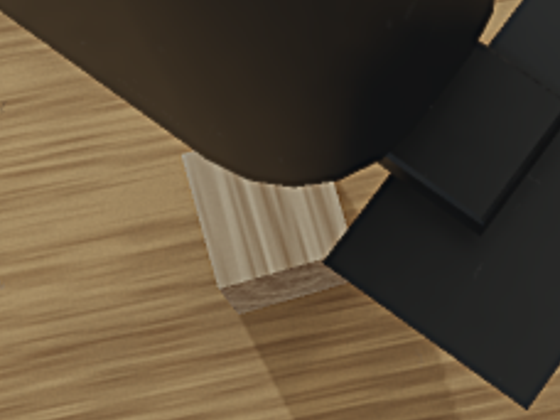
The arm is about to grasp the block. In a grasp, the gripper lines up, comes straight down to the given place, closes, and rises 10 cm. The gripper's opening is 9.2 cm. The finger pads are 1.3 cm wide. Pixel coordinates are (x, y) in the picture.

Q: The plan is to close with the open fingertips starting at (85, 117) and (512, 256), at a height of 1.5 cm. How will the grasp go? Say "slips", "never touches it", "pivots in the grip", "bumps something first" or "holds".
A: holds
